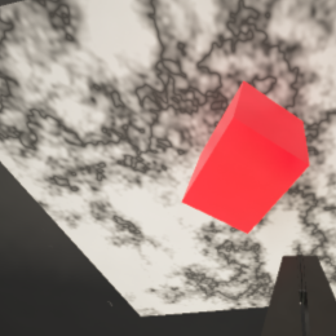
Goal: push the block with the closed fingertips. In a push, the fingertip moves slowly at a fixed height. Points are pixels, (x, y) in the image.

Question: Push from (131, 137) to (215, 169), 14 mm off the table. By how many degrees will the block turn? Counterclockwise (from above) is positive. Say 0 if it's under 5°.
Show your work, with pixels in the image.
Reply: In the image, it goes mostly right.
The center of mass is at (245, 159). Projected to the push's height, it's at (247, 149).
The push's line passes below the center of mass.
Pushing right, below the center of mass, turns it counterclockwise.
Answer: 35
